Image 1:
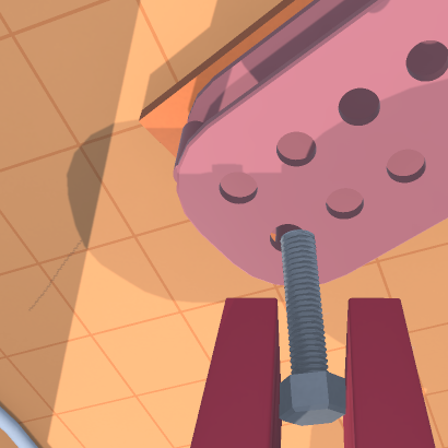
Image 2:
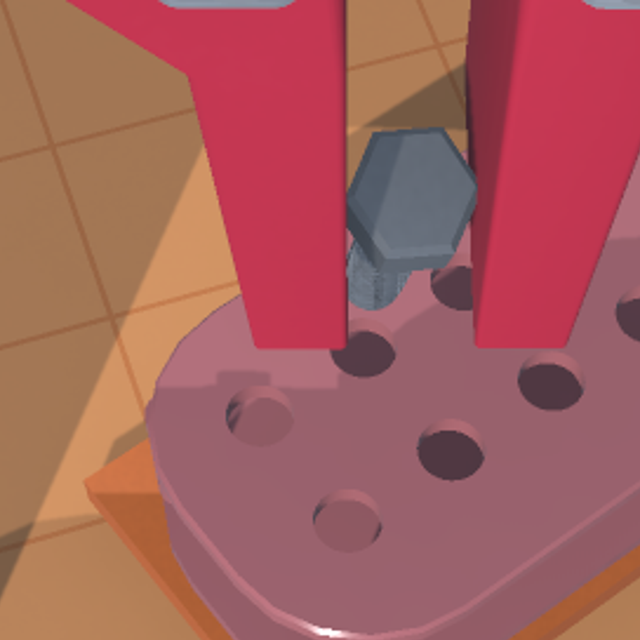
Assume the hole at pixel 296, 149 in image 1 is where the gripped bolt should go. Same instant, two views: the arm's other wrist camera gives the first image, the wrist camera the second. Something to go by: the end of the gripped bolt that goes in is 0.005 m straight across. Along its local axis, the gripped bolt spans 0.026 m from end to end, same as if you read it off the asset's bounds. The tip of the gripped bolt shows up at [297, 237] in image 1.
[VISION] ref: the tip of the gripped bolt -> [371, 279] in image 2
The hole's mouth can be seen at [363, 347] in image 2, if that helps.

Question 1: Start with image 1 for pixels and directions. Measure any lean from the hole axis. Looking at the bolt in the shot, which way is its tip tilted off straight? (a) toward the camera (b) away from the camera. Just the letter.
a

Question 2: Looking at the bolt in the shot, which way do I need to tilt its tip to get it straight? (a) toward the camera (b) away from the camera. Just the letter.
b

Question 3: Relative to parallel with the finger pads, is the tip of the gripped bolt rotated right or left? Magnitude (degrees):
Left, 5°

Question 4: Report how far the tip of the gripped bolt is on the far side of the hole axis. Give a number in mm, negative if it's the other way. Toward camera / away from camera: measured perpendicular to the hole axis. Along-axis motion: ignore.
4.4

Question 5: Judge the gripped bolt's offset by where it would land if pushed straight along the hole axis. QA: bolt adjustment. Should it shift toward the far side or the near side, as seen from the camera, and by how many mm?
Near side, 4.4 mm

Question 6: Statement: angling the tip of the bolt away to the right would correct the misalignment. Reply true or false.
true

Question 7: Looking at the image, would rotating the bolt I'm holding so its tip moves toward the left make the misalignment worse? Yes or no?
Yes
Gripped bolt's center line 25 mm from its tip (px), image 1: [313, 411]
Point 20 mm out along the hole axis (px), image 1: [296, 229]
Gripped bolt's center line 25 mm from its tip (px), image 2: [413, 194]
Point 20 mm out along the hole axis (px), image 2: [370, 201]
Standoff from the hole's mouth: 16.2 mm
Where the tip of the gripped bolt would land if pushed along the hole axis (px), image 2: [365, 390]
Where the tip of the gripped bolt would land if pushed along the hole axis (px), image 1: [297, 173]

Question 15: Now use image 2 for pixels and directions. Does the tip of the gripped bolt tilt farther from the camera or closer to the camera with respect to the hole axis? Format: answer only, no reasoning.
Farther

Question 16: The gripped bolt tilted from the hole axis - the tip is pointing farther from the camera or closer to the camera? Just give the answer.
Farther

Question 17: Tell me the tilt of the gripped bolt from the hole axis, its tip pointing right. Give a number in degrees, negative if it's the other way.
-6

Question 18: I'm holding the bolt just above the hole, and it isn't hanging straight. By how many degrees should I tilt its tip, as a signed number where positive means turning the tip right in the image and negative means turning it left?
6°
